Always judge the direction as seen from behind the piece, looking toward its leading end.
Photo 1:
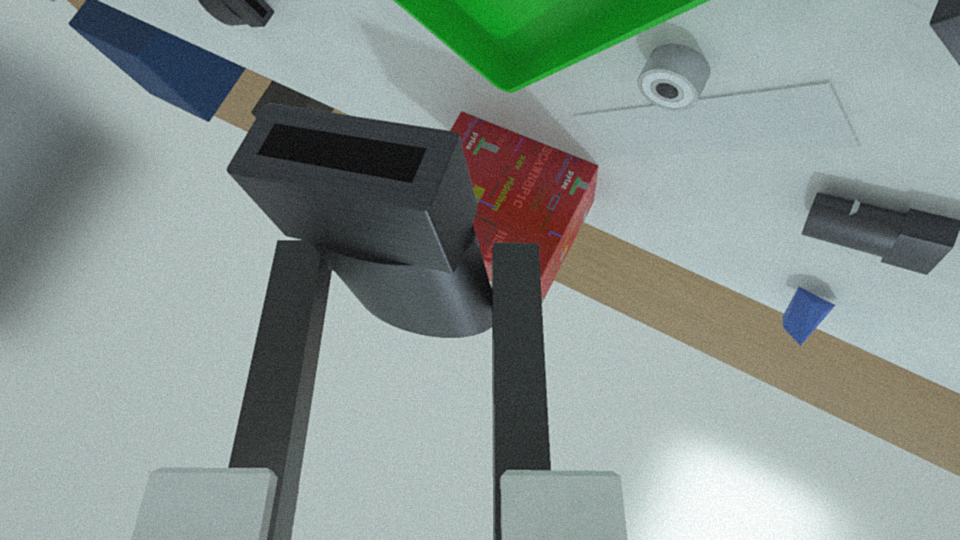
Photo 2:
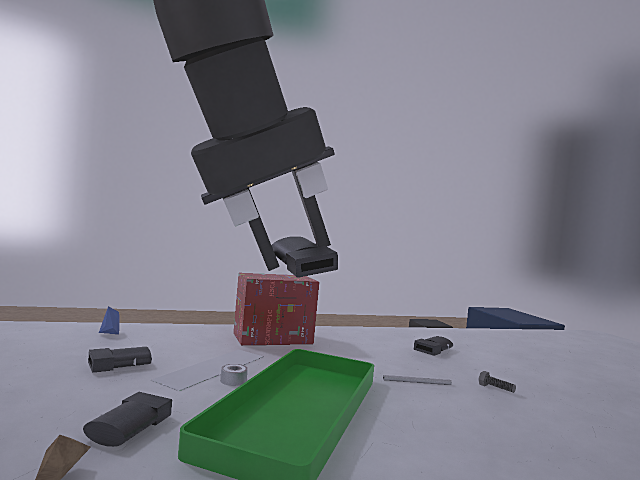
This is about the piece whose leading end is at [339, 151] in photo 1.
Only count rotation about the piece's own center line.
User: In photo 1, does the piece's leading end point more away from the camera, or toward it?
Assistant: toward
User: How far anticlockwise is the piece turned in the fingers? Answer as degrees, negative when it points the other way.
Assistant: 17
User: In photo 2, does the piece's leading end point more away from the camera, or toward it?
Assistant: toward
